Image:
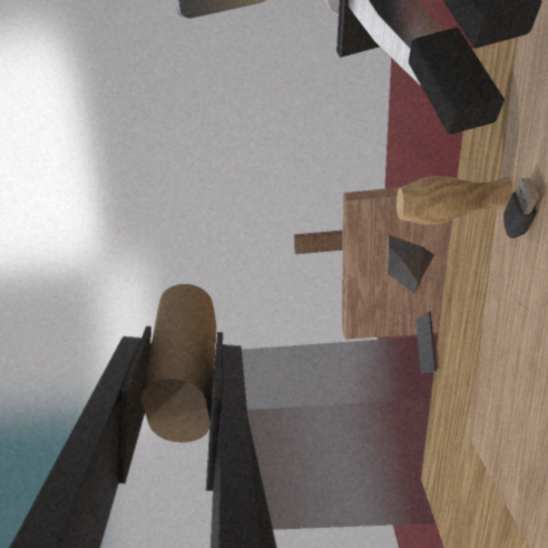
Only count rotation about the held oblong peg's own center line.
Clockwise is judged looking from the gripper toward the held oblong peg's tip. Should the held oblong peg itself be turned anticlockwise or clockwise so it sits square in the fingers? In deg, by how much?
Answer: clockwise, 10.9°

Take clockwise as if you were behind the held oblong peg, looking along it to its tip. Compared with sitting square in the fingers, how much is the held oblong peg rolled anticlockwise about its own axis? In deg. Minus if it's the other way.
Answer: 10.9
